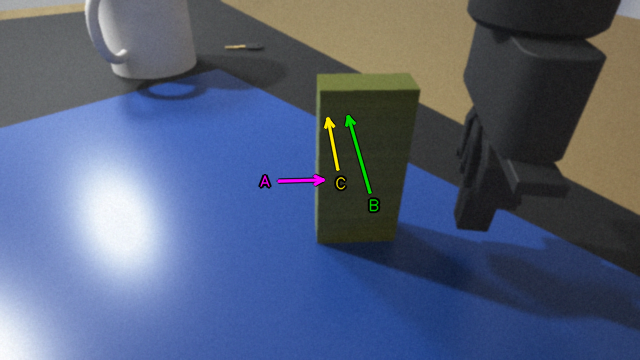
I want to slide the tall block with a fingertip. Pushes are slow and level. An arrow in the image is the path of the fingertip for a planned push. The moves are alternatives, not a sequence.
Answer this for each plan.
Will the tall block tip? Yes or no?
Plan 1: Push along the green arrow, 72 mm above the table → Yes
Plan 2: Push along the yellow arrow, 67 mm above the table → Yes
